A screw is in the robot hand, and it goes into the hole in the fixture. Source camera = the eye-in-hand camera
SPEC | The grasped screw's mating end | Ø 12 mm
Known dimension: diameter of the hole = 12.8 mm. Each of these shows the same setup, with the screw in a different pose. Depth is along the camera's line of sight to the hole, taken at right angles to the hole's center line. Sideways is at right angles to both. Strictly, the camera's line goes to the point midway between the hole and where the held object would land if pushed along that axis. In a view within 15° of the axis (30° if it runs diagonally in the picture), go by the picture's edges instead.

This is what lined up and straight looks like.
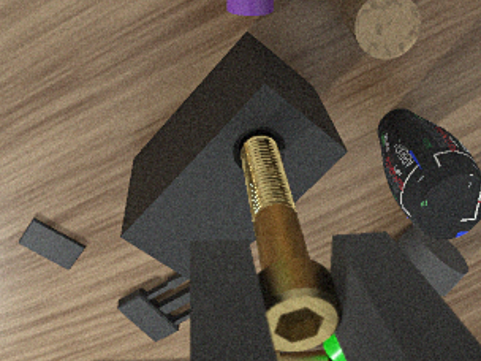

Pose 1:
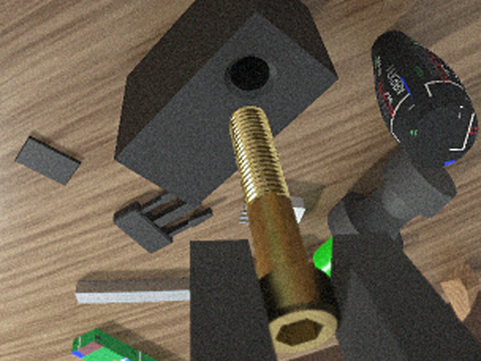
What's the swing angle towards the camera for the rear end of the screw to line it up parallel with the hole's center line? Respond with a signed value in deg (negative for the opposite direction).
1
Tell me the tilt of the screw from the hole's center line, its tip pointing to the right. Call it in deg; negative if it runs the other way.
-3
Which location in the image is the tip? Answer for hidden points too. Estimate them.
x=247, y=120
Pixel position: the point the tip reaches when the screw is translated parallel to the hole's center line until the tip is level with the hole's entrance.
x=244, y=96
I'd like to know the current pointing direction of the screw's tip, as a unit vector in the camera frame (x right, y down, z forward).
[-0.09, -0.57, 0.82]

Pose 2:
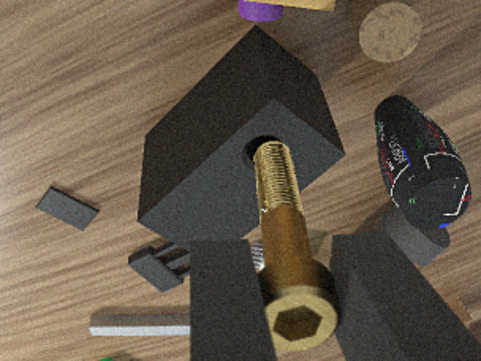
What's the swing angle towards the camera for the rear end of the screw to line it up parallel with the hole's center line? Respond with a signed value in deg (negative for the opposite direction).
-12
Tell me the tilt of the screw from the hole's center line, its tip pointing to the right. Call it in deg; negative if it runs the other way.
1
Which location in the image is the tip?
x=272, y=157
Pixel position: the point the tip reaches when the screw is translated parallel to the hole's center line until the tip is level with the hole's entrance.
x=267, y=131
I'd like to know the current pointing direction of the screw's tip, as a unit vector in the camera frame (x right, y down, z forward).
[0.04, -0.38, 0.92]

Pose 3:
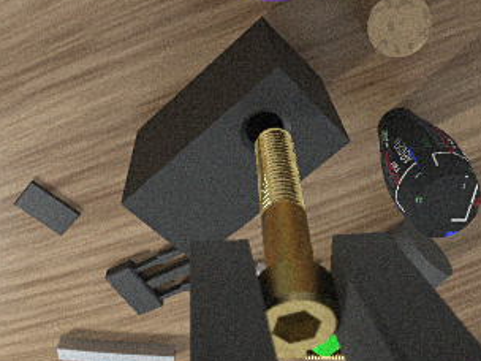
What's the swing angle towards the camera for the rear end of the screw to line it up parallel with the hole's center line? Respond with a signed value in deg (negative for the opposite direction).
1
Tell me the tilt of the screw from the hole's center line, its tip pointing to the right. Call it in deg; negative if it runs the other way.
2
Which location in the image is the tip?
x=274, y=143
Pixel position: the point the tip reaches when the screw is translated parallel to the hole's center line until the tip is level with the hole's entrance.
x=271, y=132
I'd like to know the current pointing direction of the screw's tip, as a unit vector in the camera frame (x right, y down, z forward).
[0.04, -0.45, 0.89]

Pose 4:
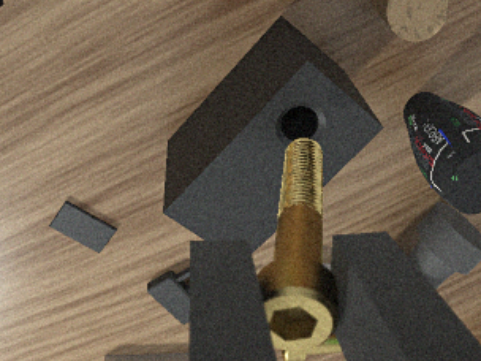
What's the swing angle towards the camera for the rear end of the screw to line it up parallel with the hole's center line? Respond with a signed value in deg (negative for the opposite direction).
-5
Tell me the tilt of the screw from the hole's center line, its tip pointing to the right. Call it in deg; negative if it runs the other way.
11
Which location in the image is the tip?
x=304, y=153
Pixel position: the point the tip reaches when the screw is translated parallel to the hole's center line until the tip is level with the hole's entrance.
x=298, y=139
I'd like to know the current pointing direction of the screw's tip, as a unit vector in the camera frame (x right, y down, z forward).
[0.18, -0.40, 0.90]

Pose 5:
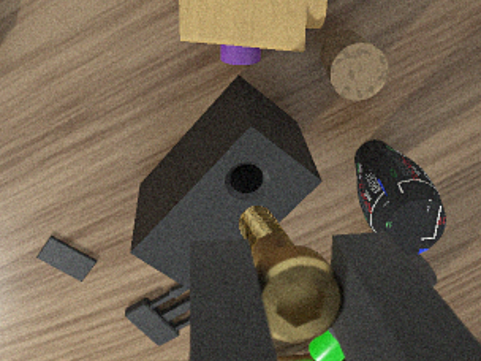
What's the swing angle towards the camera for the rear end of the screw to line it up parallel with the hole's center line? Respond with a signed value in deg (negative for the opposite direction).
-21
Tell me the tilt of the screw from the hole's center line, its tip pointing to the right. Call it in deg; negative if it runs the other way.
-4
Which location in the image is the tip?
x=256, y=223
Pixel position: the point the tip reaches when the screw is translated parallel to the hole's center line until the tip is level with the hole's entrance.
x=247, y=176
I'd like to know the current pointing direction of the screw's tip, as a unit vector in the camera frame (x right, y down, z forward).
[-0.03, -0.02, 1.00]

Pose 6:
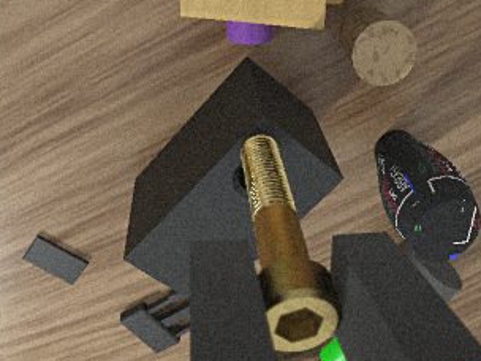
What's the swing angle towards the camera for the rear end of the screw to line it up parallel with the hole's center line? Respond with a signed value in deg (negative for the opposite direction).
0
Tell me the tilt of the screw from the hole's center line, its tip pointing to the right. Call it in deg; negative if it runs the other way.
0
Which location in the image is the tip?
x=259, y=150
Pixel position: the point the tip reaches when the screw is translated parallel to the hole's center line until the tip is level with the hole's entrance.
x=259, y=149
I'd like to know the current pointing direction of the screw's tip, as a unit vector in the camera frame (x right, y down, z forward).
[-0.03, -0.41, 0.91]

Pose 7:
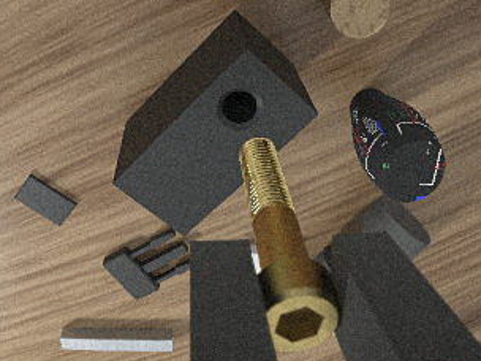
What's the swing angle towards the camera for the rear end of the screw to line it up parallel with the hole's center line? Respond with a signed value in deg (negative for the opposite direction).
0
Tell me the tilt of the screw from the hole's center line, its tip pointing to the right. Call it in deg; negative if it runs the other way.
0
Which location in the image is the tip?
x=257, y=153
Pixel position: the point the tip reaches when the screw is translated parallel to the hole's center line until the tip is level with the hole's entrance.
x=249, y=115
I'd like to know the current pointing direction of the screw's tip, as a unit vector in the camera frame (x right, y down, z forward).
[-0.03, -0.40, 0.92]
